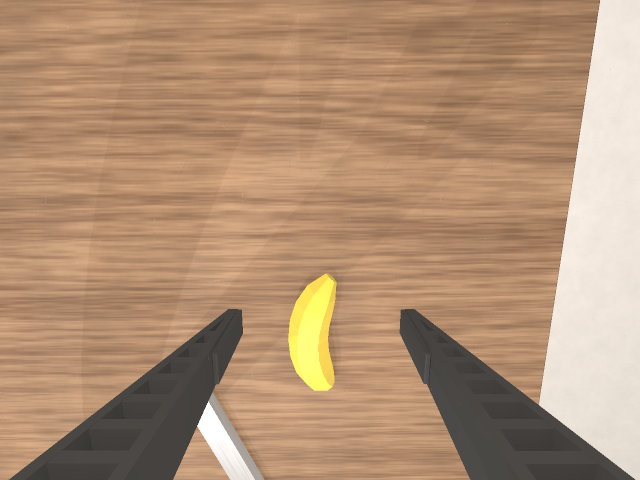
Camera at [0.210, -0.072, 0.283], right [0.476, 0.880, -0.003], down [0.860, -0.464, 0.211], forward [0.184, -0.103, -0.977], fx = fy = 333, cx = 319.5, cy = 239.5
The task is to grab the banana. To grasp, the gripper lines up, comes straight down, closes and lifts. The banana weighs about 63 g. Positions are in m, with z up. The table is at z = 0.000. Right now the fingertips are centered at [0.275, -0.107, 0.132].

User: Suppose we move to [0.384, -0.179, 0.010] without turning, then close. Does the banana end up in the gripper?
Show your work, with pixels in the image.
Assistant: Open fingertips: [266, 392] and [349, 392]
Their height above the table: 0.010 m
Way in: clear.
The fingers overlap it by 0.005 m from their tips.
They only catch its edge, so the first finger pushes it aside.
Answer: No.

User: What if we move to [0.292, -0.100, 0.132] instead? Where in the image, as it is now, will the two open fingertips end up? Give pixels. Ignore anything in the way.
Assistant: [271, 342] and [426, 342]

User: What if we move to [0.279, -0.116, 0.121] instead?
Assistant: [235, 326] and [382, 326]

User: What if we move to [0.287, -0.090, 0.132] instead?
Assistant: [284, 325] and [441, 325]

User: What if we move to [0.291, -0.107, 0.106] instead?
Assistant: [267, 323] and [401, 323]
